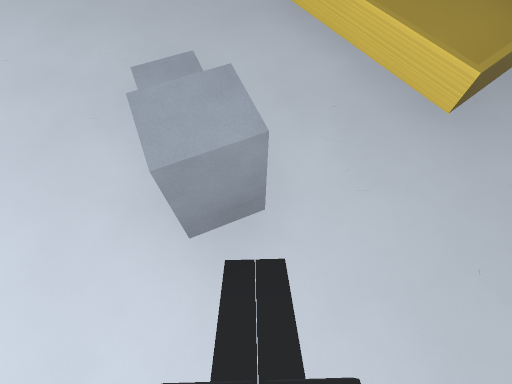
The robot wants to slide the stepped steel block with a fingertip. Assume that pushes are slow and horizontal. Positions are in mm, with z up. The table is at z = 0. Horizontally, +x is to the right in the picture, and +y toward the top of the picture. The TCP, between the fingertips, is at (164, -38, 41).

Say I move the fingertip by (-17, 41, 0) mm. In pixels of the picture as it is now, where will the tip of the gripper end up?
(215, 174)

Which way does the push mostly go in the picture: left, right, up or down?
up

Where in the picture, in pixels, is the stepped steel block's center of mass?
(197, 141)

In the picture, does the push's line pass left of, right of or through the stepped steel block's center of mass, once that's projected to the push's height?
Through it

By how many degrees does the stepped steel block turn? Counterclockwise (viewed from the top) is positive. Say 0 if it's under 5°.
0

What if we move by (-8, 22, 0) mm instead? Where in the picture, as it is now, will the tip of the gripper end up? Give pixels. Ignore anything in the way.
(234, 215)
